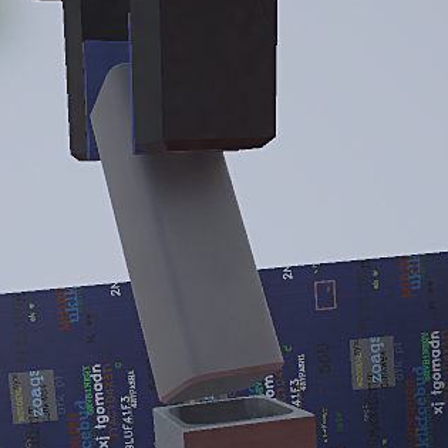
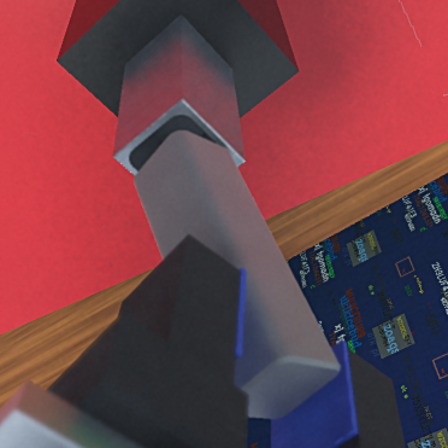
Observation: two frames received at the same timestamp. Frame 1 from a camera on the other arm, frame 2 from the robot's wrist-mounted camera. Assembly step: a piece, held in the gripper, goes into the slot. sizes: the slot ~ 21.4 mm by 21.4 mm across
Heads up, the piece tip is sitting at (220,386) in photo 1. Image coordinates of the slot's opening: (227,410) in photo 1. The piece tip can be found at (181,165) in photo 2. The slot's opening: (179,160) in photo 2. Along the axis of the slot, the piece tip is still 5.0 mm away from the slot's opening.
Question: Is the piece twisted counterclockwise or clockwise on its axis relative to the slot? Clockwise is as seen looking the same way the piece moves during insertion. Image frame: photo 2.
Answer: Counterclockwise
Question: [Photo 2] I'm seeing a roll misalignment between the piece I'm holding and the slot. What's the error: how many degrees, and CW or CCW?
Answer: 9.8° CCW
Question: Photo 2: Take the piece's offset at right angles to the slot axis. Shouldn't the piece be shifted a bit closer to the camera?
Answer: No
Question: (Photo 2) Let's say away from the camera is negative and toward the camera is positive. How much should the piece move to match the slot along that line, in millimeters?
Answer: -1.3 mm
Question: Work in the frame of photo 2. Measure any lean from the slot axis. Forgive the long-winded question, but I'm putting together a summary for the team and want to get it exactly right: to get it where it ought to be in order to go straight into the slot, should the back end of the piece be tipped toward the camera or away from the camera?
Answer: Toward
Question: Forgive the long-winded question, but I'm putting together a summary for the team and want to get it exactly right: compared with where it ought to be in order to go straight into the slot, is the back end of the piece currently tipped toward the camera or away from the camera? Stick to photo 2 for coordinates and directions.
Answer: Away
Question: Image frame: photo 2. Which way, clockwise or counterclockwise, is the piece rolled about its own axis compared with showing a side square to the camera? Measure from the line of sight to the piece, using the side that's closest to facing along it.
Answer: Counterclockwise
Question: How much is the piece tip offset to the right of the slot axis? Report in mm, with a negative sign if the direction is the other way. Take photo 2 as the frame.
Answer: +0.5
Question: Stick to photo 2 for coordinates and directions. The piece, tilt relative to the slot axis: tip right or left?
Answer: Left
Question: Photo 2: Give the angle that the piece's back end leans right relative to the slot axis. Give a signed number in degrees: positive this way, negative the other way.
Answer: +17.1
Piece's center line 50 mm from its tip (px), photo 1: (161,162)
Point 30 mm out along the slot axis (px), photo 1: (216,258)
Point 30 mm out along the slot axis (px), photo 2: (179,228)
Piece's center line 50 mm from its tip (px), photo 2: (250,321)
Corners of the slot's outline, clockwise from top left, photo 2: (122,158), (181,108), (236,162), (177,206)
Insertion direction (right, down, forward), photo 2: [-0.03, -0.61, 0.79]
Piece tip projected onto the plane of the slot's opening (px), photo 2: (181,155)
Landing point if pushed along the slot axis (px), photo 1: (222,411)
